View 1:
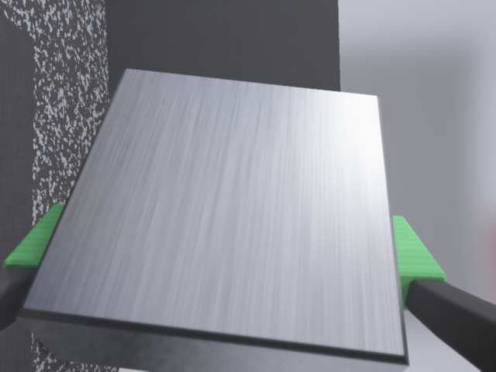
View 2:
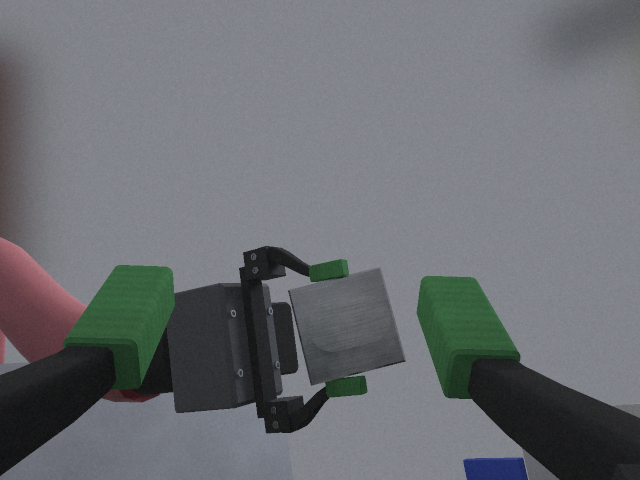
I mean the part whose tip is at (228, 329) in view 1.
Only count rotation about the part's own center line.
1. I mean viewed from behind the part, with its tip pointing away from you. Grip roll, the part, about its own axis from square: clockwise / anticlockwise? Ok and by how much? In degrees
Clockwise, 6°

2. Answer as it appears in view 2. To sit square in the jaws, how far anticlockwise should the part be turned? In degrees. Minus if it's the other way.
-6
